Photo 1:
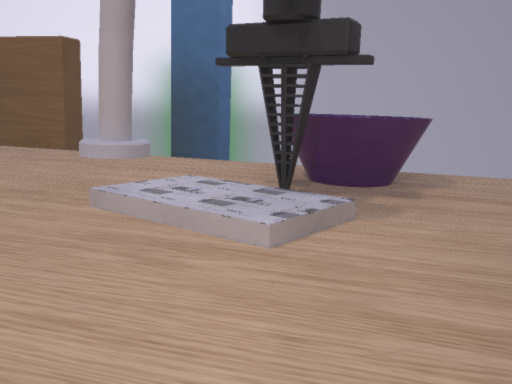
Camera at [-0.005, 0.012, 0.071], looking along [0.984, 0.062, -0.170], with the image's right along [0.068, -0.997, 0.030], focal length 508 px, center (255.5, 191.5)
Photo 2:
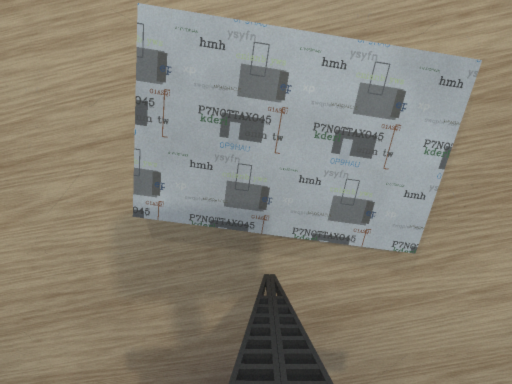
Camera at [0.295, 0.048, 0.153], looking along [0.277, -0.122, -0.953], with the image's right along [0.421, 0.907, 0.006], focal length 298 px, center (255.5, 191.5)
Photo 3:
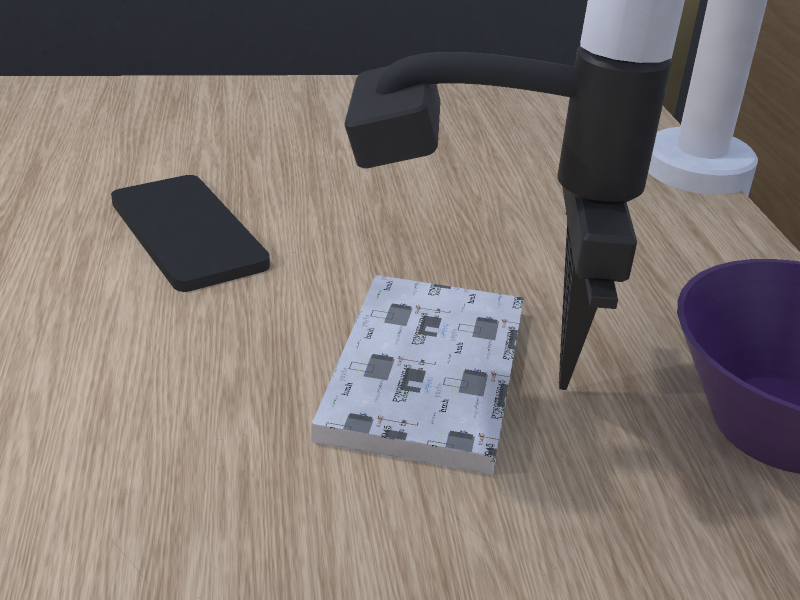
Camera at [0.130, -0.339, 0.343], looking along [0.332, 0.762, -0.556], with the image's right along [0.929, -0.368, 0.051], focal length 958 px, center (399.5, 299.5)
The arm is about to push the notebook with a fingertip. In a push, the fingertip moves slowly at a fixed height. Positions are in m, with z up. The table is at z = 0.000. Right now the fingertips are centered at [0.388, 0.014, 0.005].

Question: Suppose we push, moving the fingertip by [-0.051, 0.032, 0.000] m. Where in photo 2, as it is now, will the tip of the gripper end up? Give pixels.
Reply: [285, 176]

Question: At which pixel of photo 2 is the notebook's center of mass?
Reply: [292, 142]

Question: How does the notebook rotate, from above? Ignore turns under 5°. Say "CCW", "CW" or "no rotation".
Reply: no rotation

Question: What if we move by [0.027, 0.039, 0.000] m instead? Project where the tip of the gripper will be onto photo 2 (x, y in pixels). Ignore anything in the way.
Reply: [349, 289]

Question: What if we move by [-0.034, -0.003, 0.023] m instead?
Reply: [236, 249]
